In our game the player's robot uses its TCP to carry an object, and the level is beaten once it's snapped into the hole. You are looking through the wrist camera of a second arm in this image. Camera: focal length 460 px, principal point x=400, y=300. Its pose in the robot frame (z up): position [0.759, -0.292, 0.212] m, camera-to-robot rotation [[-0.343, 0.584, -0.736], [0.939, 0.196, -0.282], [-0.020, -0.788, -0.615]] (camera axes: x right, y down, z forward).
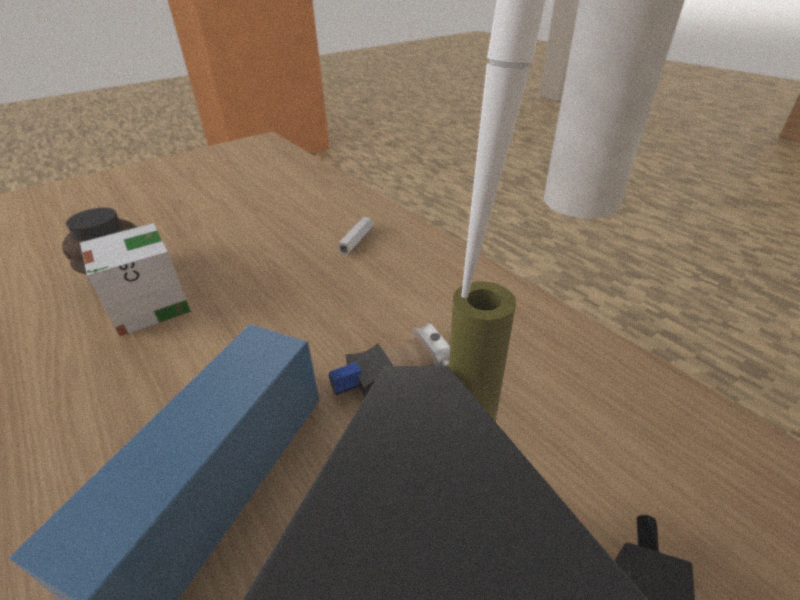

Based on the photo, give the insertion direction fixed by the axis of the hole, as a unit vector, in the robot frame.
[0.00, 0.00, -1.00]
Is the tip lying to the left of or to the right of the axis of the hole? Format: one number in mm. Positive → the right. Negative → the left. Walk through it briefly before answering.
Tip at x=464, y=296, hole at x=484, y=299
Gap along the axis ≈ 1.3 mm
Pushed straight in, it lands at x=464, y=300
Its miss has a component of 19.7 px to the left
Scale that way ≈ 4.19 px/mm
Offset = 19.7 / 4.19 = 4.7 mm
Answer: -4.7
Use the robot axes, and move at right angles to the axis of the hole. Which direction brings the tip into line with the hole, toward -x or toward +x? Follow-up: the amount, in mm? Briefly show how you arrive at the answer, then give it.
Move to the right ≈ 4.7 mm, along [-0.16, 0.99, 0.00]
Move away from the viewer ≈ 1.0 mm, along [-0.99, -0.16, 0.00]
x: 4.7 × -0.16 + 1.0 × -0.99 = -1.7 mm
Answer: 1.7 mm -x
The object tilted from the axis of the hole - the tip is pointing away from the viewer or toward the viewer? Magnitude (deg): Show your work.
If it were straight, the object would be seen about 53° from end-on
It's seen about 58° from end-on
Its tail end leans 58 - 53 = 5° away from the viewer, so its tip points toward the viewer
Answer: 5 deg toward
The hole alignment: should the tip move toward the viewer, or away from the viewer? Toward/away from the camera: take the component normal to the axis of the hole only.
away
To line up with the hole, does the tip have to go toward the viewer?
no
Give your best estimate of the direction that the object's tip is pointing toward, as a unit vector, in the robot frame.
[0.11, -0.07, -0.99]
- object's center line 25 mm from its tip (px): x=483, y=196
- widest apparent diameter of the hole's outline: 35 px
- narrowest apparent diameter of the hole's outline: 21 px
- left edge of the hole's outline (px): x=466, y=297
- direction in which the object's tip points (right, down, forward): [-0.08, 0.83, 0.55]
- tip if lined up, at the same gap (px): x=484, y=295
